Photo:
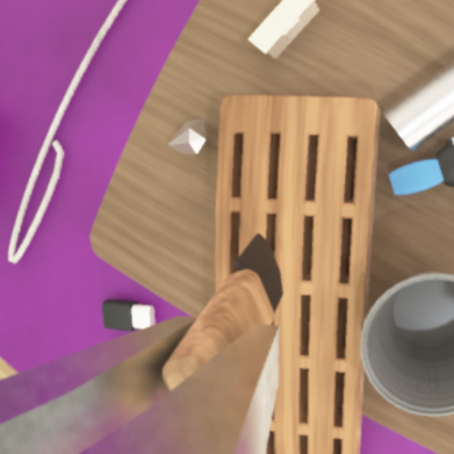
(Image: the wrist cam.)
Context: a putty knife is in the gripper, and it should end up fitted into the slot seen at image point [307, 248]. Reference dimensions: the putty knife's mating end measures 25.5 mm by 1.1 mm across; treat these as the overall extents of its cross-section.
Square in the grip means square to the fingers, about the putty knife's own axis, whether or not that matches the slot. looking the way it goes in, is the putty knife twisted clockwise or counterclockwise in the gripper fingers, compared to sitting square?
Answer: counterclockwise
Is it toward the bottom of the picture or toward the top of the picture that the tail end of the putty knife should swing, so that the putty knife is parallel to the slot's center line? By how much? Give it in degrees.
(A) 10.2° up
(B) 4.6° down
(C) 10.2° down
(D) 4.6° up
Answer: A
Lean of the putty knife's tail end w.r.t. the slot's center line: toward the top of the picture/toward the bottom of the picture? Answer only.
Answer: down
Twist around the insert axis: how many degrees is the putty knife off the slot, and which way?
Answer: 20.5°, counterclockwise
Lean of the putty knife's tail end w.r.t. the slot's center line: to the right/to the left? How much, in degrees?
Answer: right, 3.1°
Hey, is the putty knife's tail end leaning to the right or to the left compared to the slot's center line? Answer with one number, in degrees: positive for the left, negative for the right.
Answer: -3.1
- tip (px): (274, 257)
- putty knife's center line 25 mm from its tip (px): (260, 281)
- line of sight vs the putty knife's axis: 22.7°
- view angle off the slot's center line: 14.3°
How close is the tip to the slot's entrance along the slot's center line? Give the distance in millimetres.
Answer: Hard to tell from nearly end-on: about 10 to 34 mm. A look from the side would settle it.
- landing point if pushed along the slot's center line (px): (289, 248)
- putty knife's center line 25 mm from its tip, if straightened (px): (255, 268)
